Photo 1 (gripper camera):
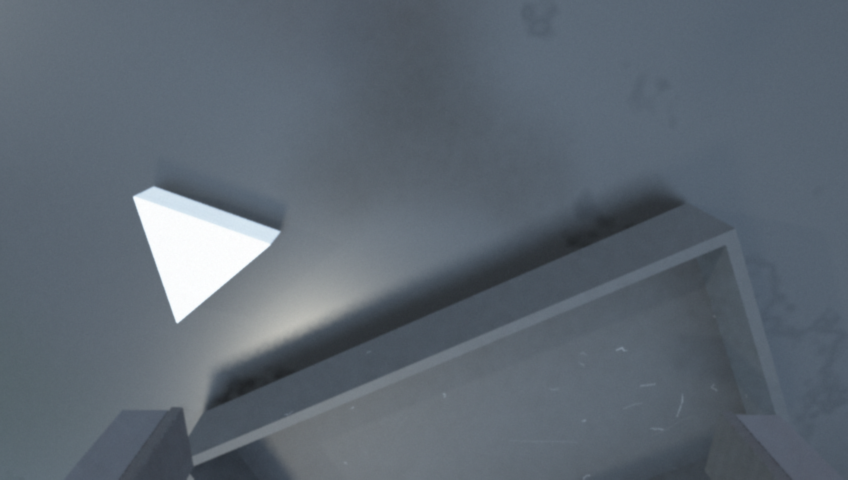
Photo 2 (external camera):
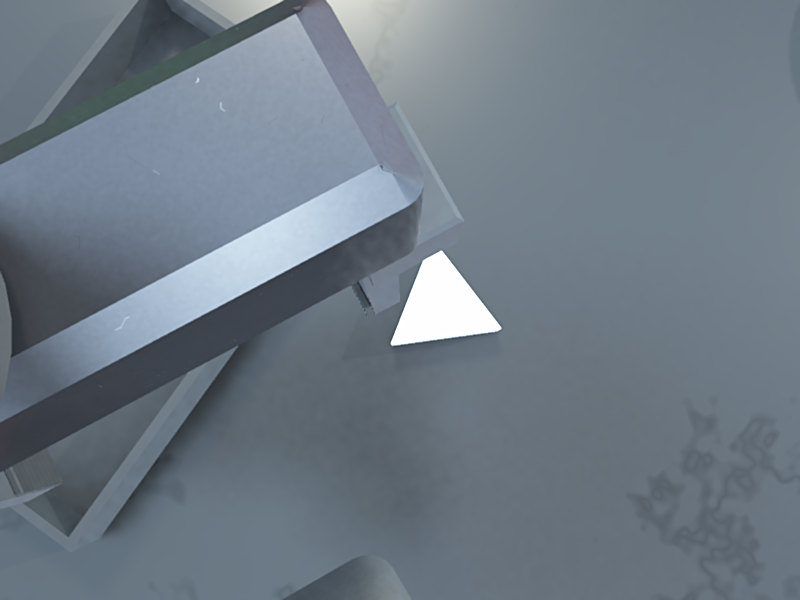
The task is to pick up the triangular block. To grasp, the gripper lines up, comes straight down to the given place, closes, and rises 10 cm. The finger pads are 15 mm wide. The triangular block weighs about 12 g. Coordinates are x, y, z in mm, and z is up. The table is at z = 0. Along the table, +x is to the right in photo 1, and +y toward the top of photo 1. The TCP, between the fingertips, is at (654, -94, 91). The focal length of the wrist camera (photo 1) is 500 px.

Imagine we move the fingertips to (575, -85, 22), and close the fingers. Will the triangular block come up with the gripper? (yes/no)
no
